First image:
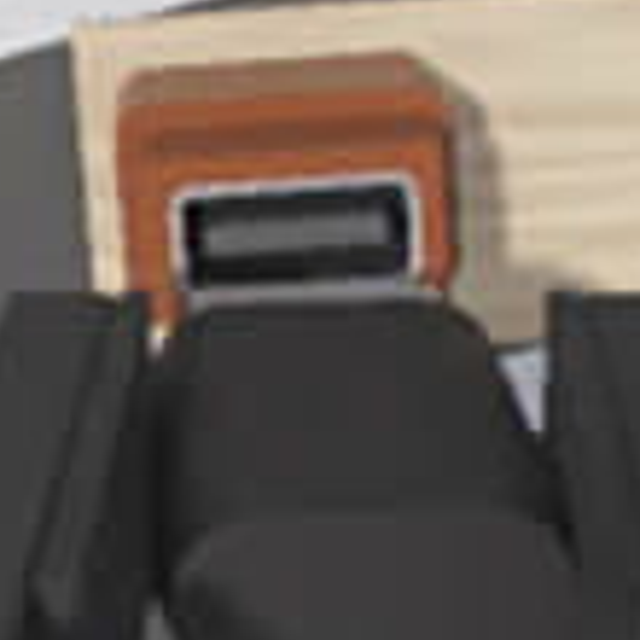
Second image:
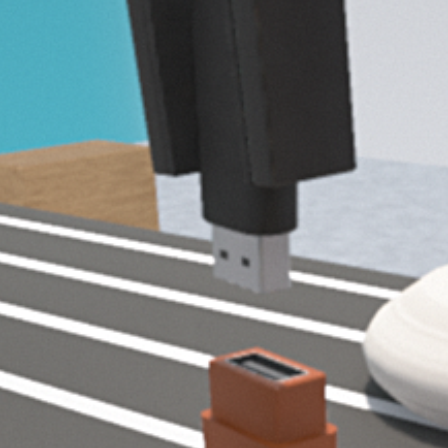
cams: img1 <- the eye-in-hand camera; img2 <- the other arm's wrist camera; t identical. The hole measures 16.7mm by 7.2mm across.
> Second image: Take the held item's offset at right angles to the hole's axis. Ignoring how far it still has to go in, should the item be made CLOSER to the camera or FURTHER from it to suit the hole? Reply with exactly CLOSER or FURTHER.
FURTHER
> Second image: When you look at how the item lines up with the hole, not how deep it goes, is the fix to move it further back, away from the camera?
Yes
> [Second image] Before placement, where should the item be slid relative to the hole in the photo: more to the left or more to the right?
It should be slid more to the right.
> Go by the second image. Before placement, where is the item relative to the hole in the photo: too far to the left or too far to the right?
It's too far to the left.
